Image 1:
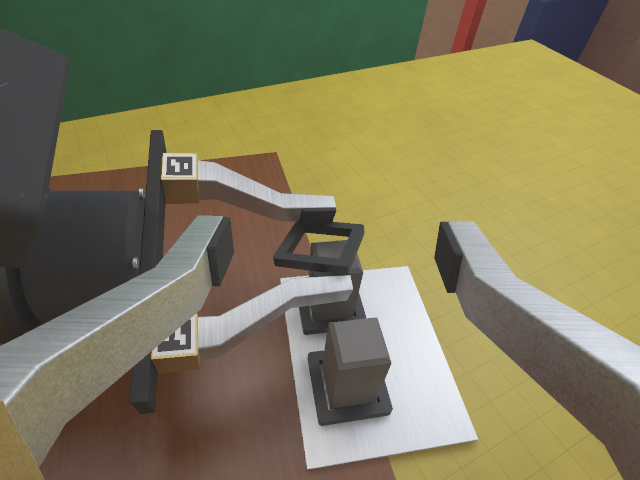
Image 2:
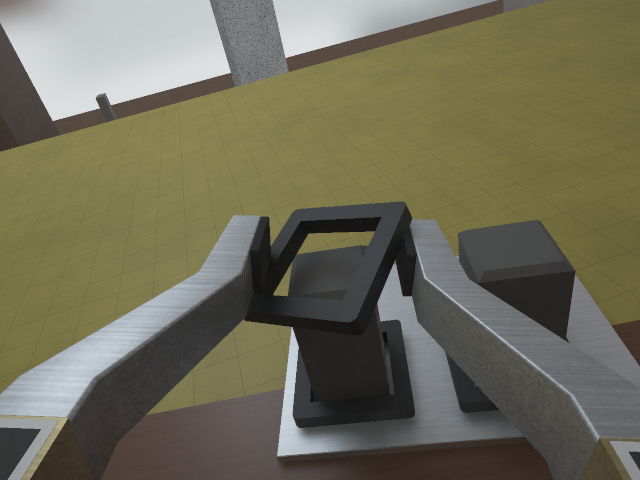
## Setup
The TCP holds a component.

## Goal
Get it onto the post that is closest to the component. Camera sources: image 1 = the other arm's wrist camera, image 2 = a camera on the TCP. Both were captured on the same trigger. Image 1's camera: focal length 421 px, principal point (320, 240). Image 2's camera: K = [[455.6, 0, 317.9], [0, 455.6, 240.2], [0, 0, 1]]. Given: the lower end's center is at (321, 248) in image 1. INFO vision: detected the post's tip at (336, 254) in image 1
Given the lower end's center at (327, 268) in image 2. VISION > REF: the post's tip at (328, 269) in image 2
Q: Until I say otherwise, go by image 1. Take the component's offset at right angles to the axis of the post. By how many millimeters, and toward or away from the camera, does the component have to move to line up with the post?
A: 3.8 mm away from the camera.
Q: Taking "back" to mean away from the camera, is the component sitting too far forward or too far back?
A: too far forward
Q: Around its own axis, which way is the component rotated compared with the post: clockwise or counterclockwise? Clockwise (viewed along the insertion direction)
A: clockwise
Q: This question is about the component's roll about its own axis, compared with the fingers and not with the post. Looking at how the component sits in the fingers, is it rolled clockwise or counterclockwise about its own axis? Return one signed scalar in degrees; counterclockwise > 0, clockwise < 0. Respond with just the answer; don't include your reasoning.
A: -24
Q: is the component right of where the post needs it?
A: no
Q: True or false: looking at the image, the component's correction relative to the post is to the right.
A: True
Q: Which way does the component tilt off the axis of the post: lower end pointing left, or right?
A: right
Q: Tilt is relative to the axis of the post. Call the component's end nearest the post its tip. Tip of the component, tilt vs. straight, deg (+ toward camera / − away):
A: 13°
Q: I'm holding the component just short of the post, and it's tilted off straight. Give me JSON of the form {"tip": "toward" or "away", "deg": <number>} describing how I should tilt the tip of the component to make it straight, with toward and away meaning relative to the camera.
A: {"tip": "away", "deg": 13}
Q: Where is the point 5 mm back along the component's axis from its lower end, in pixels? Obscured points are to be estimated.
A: (320, 240)
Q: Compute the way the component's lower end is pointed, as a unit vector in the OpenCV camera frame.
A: [0.08, 0.84, 0.54]
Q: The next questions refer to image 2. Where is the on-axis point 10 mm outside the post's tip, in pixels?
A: (321, 240)
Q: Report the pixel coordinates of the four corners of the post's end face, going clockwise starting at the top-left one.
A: (297, 254), (360, 245), (363, 286), (292, 296)
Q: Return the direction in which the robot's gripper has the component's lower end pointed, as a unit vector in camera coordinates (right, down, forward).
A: [0.44, 0.69, 0.57]
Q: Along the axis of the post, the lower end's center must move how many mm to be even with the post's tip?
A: 7.1 mm
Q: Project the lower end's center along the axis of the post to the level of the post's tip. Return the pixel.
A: (332, 289)
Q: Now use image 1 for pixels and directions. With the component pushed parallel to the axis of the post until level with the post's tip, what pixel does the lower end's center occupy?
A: (320, 258)
